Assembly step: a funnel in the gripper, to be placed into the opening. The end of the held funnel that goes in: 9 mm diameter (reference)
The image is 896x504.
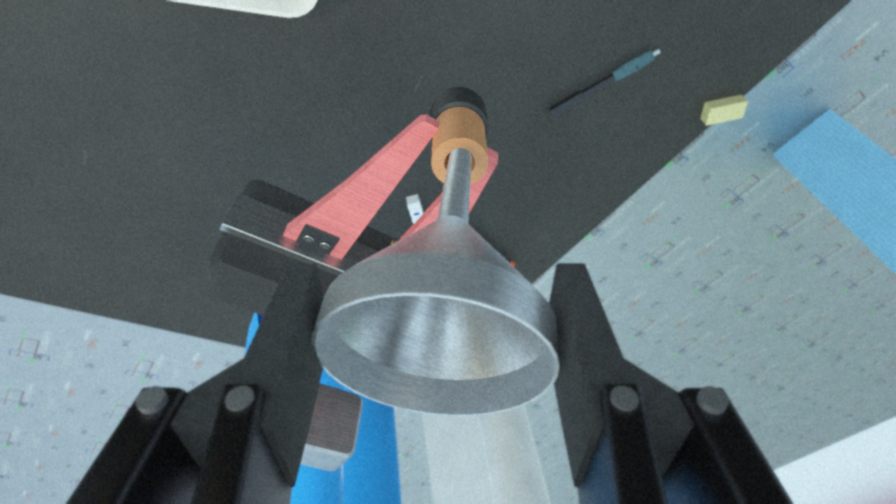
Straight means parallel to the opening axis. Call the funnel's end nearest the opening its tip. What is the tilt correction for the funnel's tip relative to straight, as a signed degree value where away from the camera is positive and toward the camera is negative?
+8.3°
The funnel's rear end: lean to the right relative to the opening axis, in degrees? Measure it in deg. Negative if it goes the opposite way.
-6.0
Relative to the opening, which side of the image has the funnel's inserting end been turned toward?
Right
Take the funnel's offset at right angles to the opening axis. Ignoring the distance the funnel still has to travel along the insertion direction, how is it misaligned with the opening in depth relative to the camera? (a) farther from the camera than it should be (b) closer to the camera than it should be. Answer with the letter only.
b
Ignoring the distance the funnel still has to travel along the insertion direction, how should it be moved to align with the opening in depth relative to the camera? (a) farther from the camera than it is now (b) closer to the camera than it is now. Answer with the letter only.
a
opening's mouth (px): x=459, y=163
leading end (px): x=460, y=157
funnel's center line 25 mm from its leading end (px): x=453, y=212
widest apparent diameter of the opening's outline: 31 px
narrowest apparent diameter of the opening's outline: 27 px
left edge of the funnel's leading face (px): x=449, y=156
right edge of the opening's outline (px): x=475, y=162
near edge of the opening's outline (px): x=459, y=149
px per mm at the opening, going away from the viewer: 2.6
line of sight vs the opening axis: 31.0 degrees
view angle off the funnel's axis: 39.0 degrees
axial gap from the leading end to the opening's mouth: 3.8 mm
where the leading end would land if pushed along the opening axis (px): x=460, y=151
